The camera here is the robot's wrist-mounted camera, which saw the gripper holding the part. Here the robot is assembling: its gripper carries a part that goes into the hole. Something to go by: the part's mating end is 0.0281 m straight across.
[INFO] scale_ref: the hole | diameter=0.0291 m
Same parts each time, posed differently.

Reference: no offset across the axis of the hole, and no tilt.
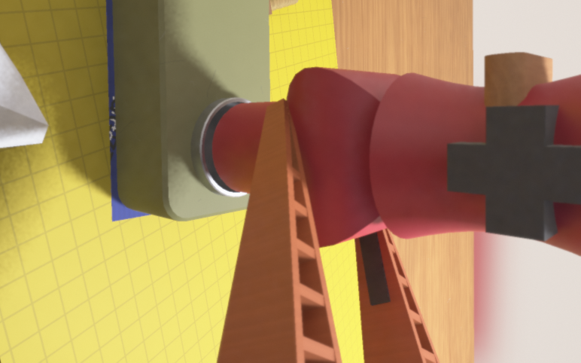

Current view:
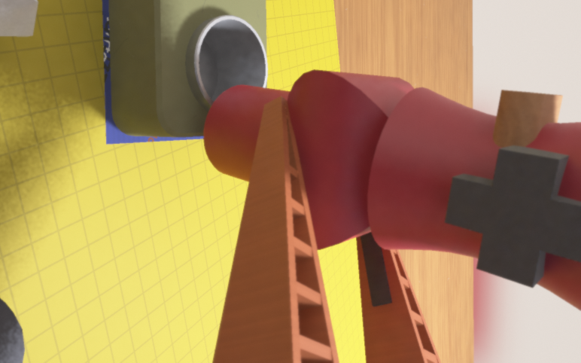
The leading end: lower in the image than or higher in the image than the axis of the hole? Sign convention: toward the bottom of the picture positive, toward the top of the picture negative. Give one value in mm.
19.8
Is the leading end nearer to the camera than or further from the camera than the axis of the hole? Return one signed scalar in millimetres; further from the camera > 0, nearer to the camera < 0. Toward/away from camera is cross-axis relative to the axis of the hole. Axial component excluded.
-3.8
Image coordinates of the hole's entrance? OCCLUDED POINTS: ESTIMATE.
(234, 66)
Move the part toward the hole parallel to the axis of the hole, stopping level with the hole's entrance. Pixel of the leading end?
(229, 129)
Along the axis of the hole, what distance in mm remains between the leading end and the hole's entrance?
2.5 mm

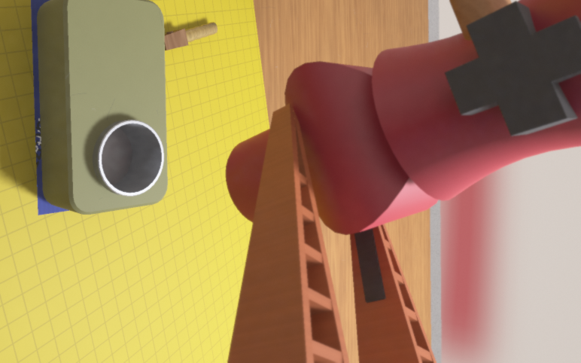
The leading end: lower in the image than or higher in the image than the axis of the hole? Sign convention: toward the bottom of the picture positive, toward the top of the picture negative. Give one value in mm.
4.2
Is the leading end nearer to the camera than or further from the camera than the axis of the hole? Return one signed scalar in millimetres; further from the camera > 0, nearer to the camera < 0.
4.4
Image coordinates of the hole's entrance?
(133, 158)
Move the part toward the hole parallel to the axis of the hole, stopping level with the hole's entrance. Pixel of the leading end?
(140, 169)
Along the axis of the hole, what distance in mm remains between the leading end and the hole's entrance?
67.7 mm

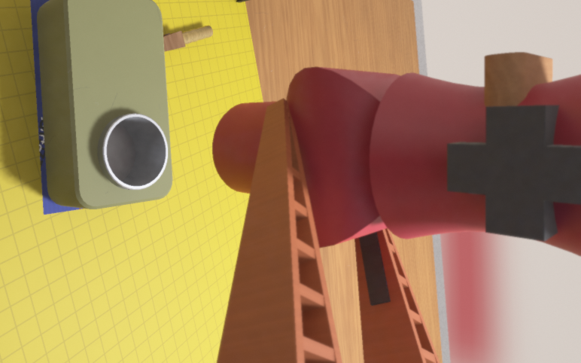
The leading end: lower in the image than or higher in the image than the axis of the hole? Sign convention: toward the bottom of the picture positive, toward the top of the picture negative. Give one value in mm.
0.8
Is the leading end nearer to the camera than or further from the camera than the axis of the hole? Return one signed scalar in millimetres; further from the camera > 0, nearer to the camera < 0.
-1.8
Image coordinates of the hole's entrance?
(137, 151)
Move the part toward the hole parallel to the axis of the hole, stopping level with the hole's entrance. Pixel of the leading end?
(134, 153)
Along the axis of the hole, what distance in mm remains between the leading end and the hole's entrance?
63.7 mm

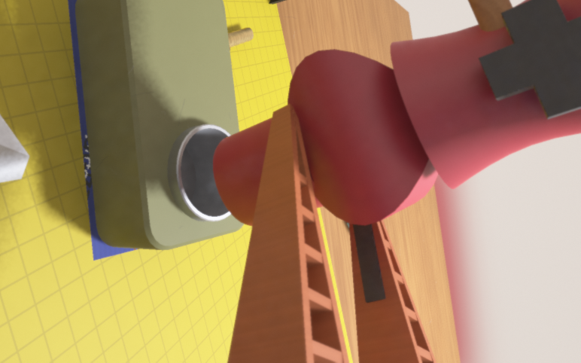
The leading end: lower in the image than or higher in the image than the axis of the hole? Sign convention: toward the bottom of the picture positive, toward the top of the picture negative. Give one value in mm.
3.8
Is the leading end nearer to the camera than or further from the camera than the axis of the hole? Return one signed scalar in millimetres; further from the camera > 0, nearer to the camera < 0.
-3.1
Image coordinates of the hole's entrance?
(214, 172)
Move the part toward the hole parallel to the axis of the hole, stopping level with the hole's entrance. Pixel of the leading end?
(208, 184)
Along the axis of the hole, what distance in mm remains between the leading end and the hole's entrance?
13.9 mm
